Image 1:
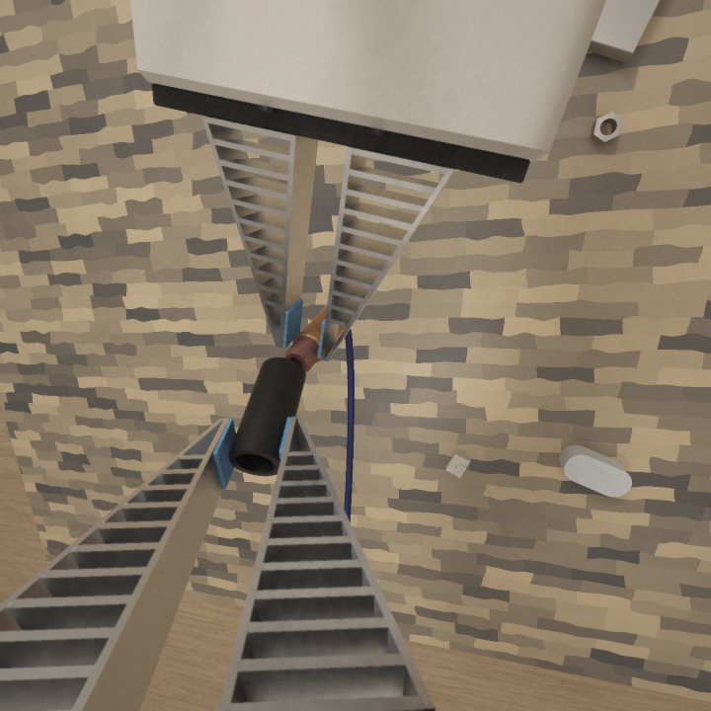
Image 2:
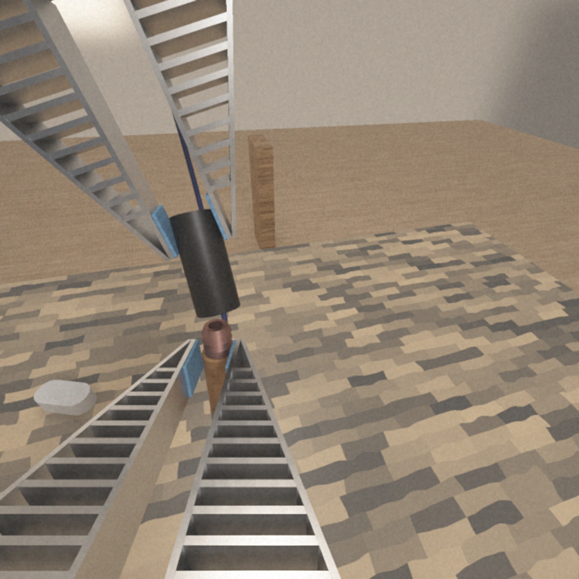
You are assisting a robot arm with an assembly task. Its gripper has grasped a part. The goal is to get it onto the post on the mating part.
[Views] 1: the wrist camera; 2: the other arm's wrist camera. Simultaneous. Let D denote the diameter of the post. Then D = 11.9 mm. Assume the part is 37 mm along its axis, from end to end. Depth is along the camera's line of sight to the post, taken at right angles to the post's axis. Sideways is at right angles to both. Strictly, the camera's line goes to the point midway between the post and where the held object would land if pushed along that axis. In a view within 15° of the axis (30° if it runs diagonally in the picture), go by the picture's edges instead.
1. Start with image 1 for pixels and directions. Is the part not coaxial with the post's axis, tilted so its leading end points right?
no
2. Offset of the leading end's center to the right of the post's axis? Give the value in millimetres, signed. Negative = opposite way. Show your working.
Leading end at (283, 372), post at (295, 364)
Gap along the axis ≈ 6.0 mm
Pushed straight on, it lands at (290, 364)
Its miss has a component of 3.3 px left
Scale that way ≈ 2.58 px/mm
Offset = 3.3 / 2.58 = 1.3 mm
=> -1.3
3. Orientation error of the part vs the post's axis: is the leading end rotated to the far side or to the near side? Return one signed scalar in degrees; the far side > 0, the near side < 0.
-8
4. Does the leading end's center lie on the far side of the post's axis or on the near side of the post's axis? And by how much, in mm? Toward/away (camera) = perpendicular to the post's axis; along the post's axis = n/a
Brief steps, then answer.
Image 1: leading end at (283, 372), post at (295, 364)
Image 2: leading end at (219, 310), post at (215, 325)
Let g be the gap along the axis, d the offset away from image 1's camera, and s the offset to the right in image 1
s ≈ -1.3 mm
In image 1 it looks 5.0 mm out along the axis: 0.64 g + 0.77 d + 0.01 s = 5.0
In image 2 it looks 1.9 mm across the axis (right is positive): 0.72 d - 0.7 s = 1.9
Solving: g = 6.2 mm, d = 1.4 mm
=> far side, 1.4 mm
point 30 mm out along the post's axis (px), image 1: (256, 409)
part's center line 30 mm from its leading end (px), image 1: (261, 442)
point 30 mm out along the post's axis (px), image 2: (206, 252)
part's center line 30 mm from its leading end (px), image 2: (198, 234)
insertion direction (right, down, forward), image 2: [0.00, 0.90, 0.44]
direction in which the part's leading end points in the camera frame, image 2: [0.21, 0.96, 0.17]
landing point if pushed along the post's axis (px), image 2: (220, 324)
